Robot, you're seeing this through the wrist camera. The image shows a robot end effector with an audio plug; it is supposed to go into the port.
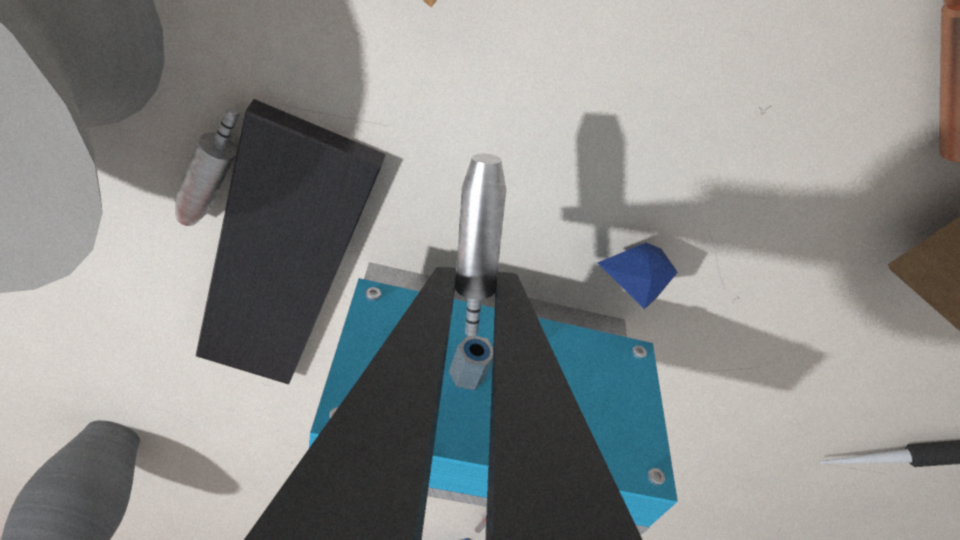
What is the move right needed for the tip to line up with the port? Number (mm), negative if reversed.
2.8
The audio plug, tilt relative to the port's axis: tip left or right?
Right
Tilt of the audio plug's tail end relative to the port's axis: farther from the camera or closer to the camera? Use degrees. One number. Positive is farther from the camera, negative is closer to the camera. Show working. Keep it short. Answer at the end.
If it were straight, the audio plug would be seen about 40° from end-on
It's seen about 54° from end-on
Its tail end leans 54 - 40 = 14° farther from the camera, so its tip points closer to the camera
So: 14
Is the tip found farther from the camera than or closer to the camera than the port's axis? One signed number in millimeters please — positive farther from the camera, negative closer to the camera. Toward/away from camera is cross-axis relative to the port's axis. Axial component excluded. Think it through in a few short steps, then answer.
Tip at (471, 333), port at (476, 349)
Gap along the axis ≈ 2.7 mm
Pushed straight in, it lands at (469, 339)
Its miss has a component of 6.5 px farther from the camera
Scale that way ≈ 2.98 px/mm
Offset = 6.5 / 2.98 = 2.2 mm
So: 2.2
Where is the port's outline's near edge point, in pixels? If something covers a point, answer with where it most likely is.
(474, 355)
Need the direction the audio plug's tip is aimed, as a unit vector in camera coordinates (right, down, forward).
[-0.08, 0.87, 0.49]
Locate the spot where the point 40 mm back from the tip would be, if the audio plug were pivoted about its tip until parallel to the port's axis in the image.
(512, 221)
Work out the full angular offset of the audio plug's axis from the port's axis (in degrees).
18°
